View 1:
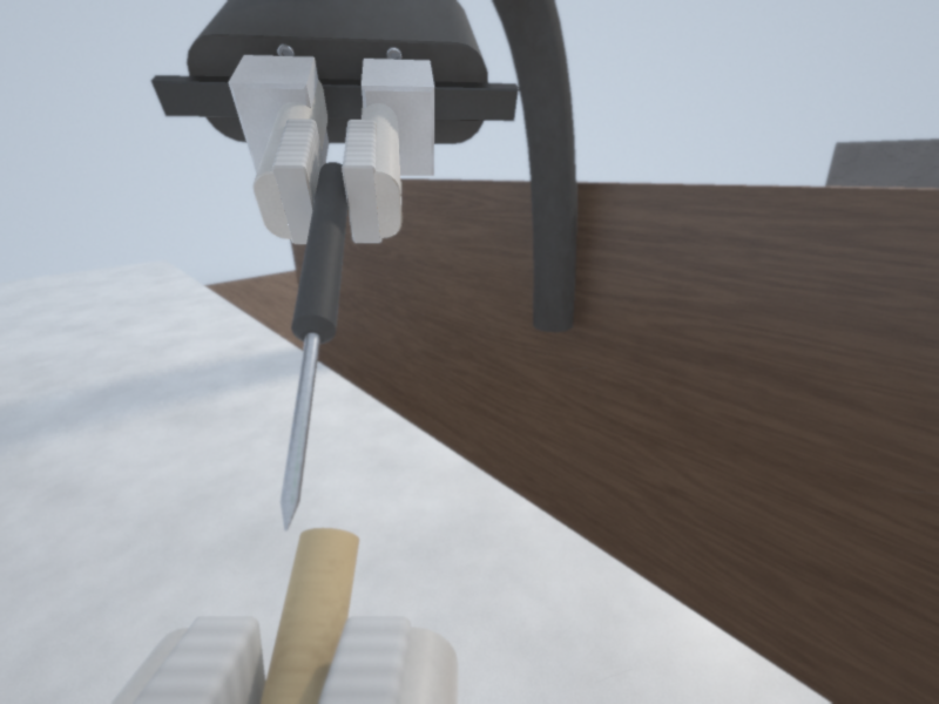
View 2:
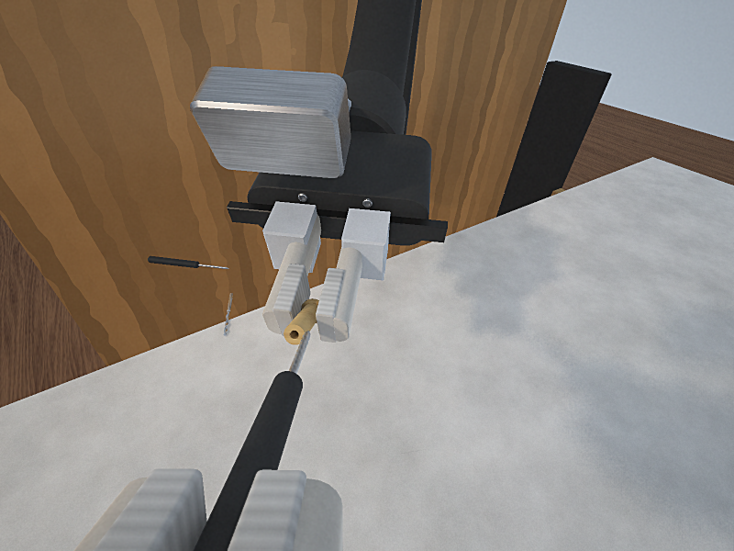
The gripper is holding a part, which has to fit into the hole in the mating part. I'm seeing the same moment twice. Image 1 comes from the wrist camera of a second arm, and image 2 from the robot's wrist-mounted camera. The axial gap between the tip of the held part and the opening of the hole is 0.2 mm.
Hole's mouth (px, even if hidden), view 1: (330, 538)
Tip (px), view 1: (286, 530)
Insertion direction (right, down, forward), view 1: [0.00, 0.76, -0.65]
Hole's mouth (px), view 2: (294, 334)
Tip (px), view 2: (308, 330)
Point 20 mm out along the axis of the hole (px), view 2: (275, 358)
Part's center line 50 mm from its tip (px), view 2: (277, 411)
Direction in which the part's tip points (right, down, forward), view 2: [-0.01, -0.24, 0.97]
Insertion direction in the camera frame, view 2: [0.11, -0.23, 0.97]
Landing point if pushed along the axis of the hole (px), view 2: (308, 330)
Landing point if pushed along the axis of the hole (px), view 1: (285, 532)
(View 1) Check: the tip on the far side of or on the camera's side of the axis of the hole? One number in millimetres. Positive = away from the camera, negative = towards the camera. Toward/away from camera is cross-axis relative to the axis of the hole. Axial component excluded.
-0.5
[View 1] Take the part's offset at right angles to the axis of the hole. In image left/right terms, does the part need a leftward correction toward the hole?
No
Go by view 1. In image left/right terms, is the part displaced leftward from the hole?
Yes
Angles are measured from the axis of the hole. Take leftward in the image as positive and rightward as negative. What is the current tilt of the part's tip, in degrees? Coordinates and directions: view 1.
-6.3°
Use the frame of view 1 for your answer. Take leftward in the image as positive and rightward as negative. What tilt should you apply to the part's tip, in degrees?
6.3°
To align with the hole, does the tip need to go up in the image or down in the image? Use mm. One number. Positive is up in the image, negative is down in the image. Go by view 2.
-1.9
